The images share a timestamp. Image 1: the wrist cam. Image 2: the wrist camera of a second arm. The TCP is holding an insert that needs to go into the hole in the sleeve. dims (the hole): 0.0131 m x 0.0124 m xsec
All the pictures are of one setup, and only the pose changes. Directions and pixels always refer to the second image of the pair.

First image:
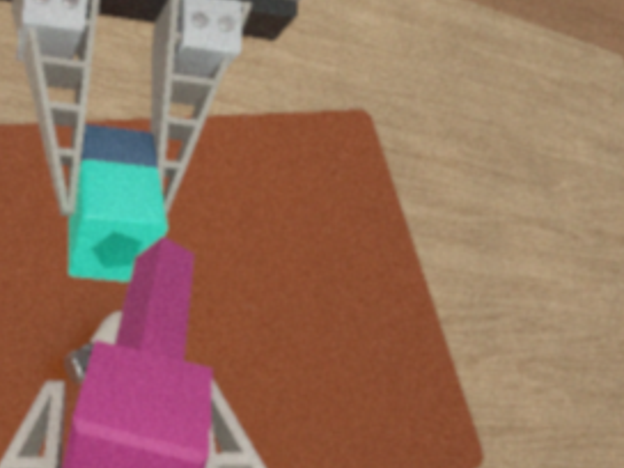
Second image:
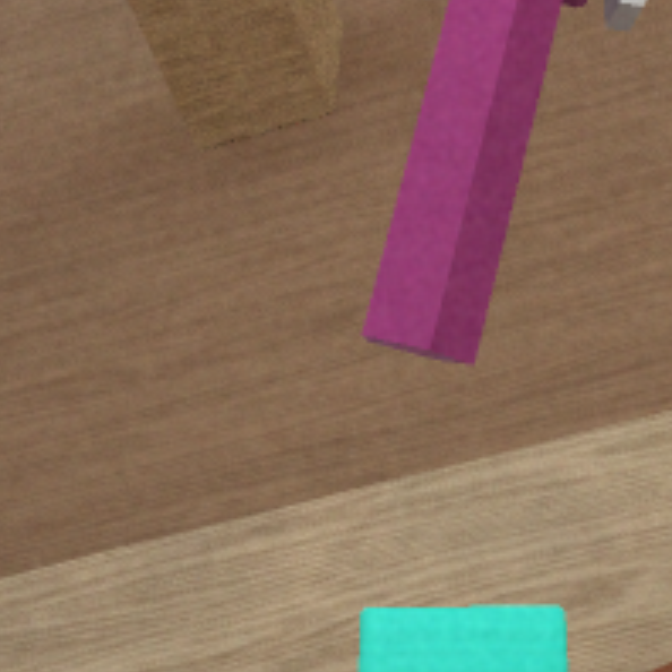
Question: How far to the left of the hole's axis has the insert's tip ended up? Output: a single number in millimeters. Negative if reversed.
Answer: +5.4

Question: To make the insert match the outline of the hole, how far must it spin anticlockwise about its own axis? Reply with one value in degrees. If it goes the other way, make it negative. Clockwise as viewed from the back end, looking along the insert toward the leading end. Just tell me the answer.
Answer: -0.8

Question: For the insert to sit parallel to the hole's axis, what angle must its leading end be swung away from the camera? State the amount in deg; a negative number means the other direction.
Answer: -16.5

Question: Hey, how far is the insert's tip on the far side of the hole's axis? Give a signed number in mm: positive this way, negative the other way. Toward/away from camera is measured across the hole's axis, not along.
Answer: -21.2

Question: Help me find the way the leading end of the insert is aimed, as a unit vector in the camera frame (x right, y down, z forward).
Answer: [-0.24, 0.95, -0.19]

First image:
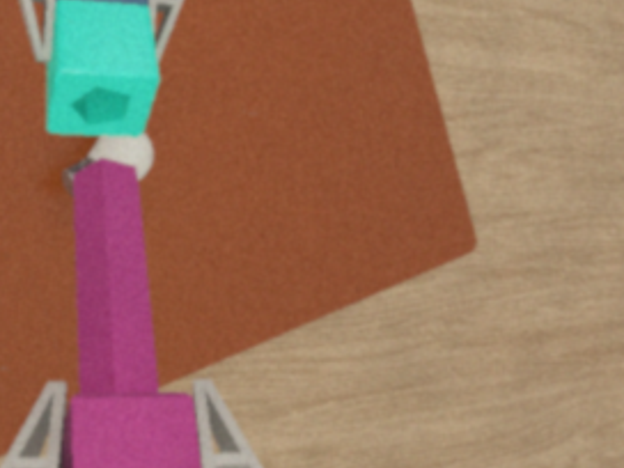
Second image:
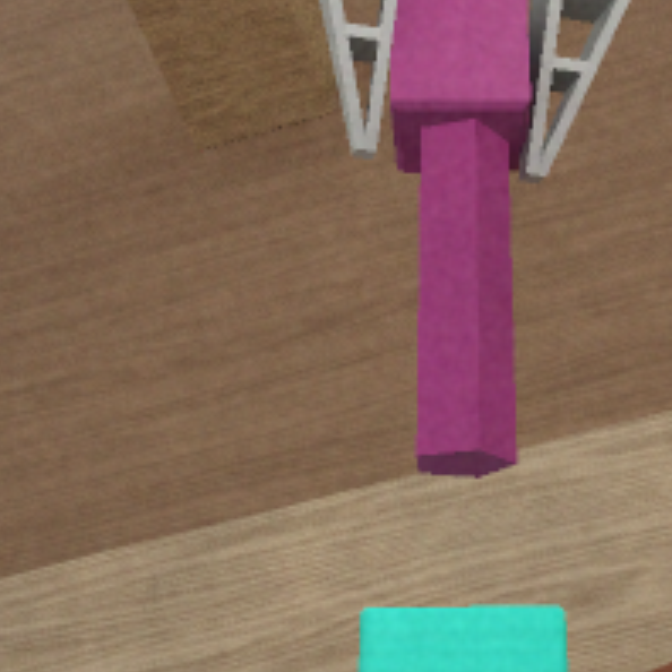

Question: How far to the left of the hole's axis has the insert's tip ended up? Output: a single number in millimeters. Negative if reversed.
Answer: 0.0

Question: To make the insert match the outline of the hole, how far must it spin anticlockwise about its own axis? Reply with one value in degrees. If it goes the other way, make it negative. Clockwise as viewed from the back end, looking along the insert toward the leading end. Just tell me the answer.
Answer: 0.0

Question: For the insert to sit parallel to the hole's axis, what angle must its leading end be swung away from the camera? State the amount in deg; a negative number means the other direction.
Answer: -0.1

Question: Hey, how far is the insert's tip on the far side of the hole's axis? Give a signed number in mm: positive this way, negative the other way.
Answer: +0.1

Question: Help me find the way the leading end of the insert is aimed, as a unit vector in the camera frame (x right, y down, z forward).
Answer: [0.01, 0.89, -0.46]

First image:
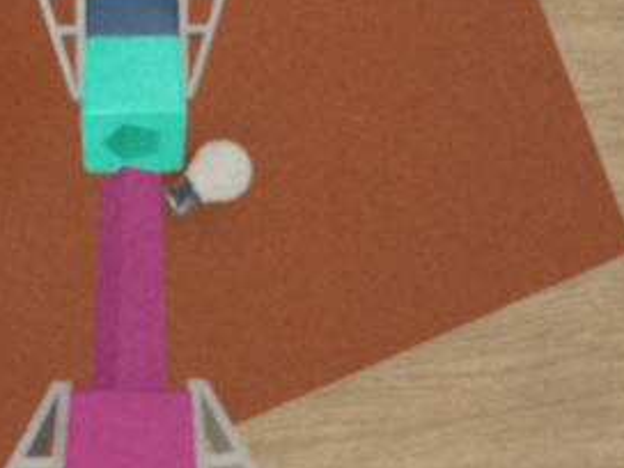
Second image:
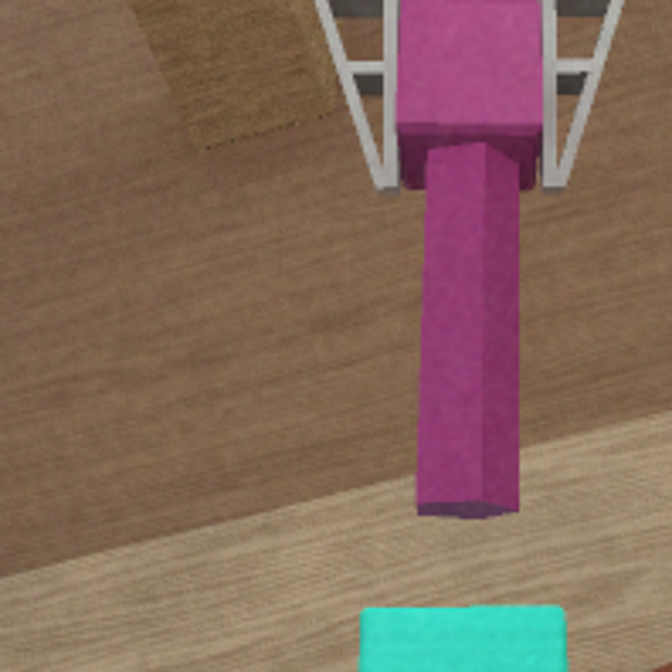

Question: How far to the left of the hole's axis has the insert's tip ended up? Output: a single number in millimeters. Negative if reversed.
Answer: -0.1

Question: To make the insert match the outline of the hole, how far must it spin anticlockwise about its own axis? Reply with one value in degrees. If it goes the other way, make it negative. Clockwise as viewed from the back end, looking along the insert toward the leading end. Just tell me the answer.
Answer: 0.0

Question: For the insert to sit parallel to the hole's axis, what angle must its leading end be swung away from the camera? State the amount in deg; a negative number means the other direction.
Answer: -3.3

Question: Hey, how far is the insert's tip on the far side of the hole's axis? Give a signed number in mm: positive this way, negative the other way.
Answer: -2.1

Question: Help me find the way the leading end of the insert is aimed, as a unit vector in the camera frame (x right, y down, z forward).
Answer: [-0.02, 0.91, -0.41]

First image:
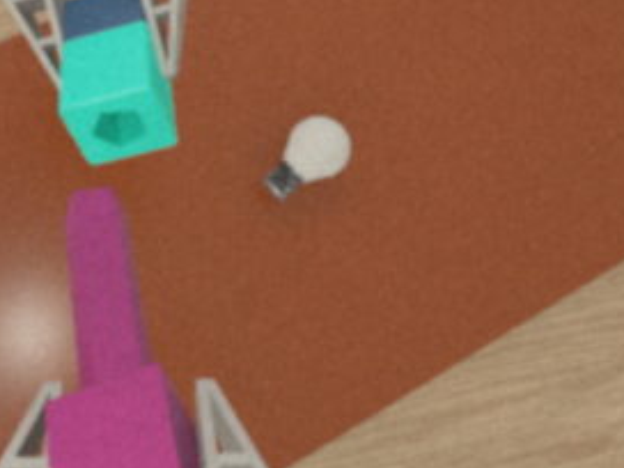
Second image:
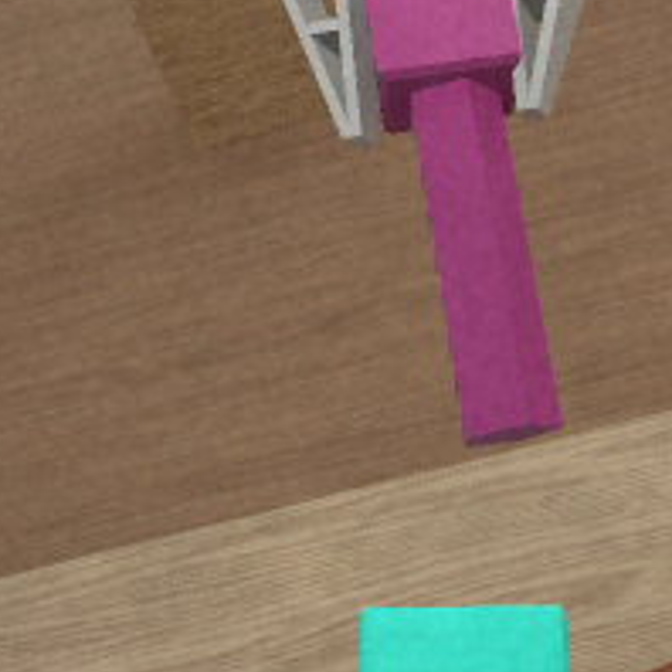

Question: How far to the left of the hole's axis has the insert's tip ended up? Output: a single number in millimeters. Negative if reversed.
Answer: -5.7

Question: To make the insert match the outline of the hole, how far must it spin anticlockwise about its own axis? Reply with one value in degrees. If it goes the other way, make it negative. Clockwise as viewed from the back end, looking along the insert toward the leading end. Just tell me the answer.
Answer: -0.2

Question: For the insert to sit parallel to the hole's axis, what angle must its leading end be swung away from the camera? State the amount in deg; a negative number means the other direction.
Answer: -8.2

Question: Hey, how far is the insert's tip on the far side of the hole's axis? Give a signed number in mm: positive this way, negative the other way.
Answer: -1.1

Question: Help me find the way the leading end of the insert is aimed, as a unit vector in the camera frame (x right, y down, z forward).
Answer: [0.16, 0.93, -0.33]

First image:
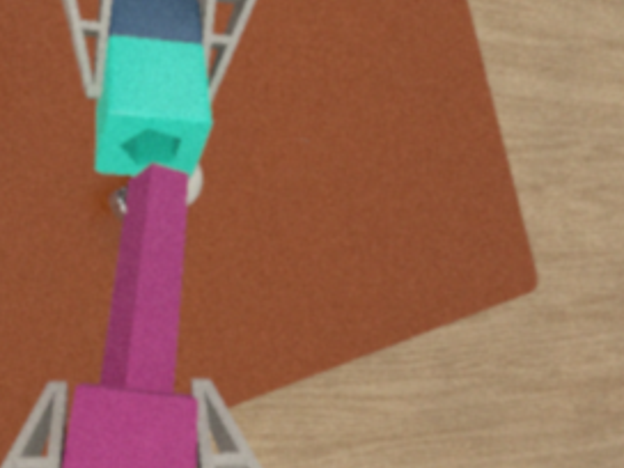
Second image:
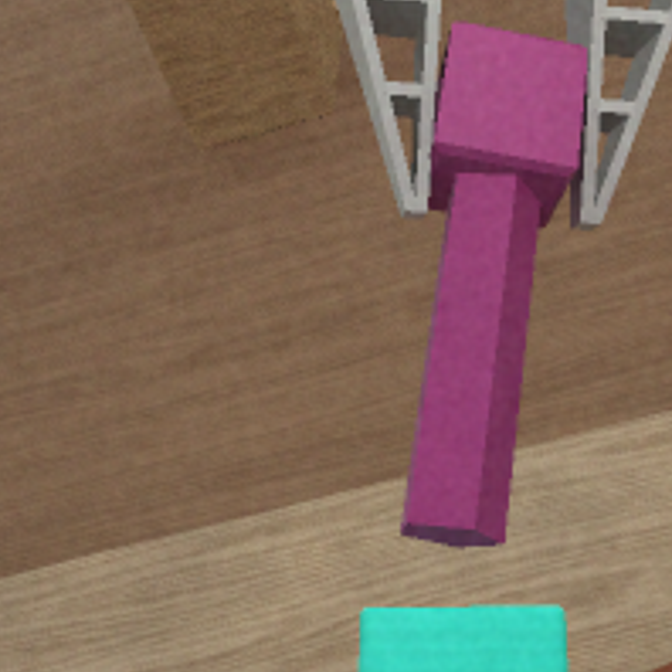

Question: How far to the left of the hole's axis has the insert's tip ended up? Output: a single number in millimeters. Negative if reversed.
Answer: +1.6

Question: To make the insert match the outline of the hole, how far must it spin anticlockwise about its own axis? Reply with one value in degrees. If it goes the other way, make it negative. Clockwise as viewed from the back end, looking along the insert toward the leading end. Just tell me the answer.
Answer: -9.1

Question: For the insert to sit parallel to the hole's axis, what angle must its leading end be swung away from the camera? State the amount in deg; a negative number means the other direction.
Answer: -1.4

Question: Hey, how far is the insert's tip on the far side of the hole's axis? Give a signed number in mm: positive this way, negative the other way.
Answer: -0.9

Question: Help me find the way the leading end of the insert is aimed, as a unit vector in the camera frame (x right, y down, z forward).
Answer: [-0.12, 0.89, -0.44]
